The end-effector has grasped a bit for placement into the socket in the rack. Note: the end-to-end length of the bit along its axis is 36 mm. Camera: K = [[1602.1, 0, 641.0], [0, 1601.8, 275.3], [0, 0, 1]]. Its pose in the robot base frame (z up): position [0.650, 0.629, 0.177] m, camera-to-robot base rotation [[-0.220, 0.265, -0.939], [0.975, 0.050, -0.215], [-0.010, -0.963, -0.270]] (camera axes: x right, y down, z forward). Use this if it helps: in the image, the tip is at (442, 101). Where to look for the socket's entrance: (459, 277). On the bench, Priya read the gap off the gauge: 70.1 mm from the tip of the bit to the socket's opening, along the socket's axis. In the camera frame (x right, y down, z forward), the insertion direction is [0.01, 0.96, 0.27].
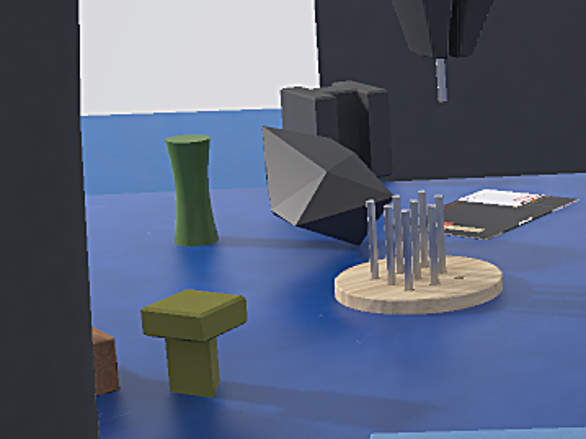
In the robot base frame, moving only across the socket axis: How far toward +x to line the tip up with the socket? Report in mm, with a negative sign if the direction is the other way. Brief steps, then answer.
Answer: Move to the right ≈ 3.5 mm, along [-0.34, 0.94, 0.00]
Move away from the viewer ≈ -3.1 mm, along [-0.94, -0.34, 0.00]
x: 3.5 × -0.34 + -3.1 × -0.94 = 1.7 mm
Answer: 1.7
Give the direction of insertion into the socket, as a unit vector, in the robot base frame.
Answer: [0.00, 0.00, -1.00]
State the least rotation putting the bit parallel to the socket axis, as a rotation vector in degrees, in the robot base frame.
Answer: [-1, -2, 0]
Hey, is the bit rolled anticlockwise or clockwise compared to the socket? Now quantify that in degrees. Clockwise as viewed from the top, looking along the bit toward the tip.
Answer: Can't tell exactly from this view: probably between 24 degrees clockwise and 58 degrees anticlockwise. I'd look again from closer, or from another side.
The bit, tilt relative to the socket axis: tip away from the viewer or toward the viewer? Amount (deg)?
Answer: Can't tell exactly from this view: somewhere between 14 degrees toward and 24 degrees away. I'd look again from closer, or from another side.
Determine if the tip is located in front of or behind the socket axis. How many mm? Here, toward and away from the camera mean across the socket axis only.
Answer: Hard to tell from this view: somewhere between 0.0 mm and 11.0 mm behind. I'd look again from closer, or from another side.
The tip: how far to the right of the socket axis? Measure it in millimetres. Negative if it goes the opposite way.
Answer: -3.5
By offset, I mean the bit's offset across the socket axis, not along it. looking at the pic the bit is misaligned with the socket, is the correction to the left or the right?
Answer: to the right
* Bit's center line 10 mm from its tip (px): (441, 75)
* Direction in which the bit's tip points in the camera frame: [0.03, 0.96, 0.29]
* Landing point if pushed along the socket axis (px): (450, 276)
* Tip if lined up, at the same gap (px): (452, 102)
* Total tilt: 2 degrees
